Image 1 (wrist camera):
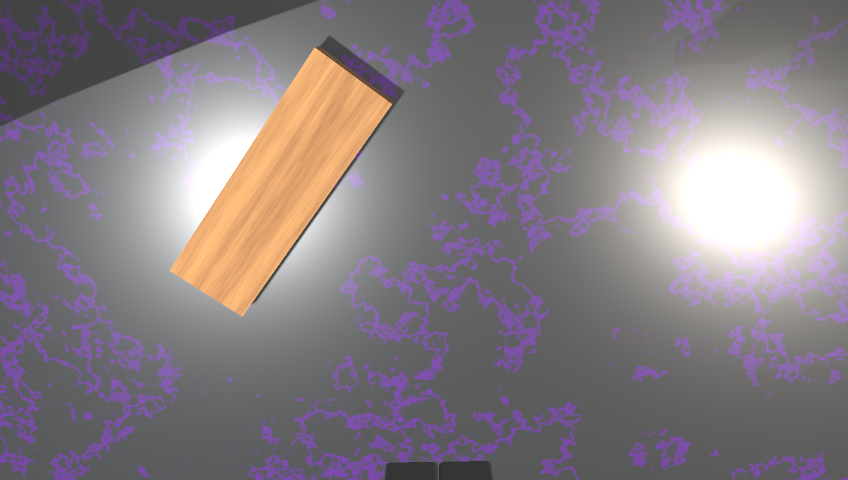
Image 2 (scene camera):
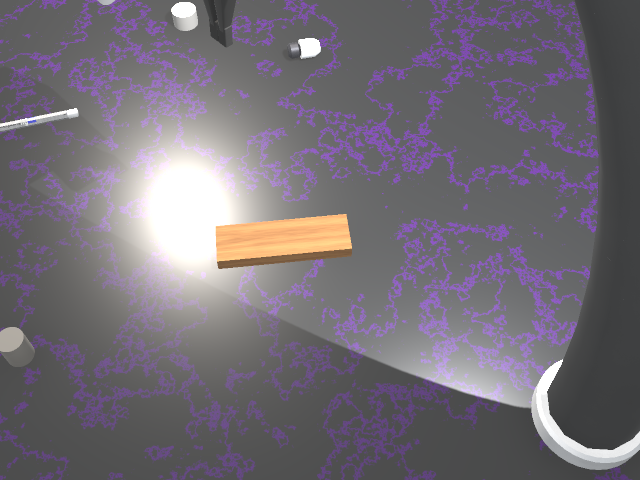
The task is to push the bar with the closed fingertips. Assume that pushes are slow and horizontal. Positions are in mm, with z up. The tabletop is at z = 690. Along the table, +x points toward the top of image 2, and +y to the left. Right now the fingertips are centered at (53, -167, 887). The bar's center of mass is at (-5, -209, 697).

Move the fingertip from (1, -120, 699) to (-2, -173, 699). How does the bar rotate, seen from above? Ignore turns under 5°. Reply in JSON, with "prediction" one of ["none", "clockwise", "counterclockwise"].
{"prediction": "none"}
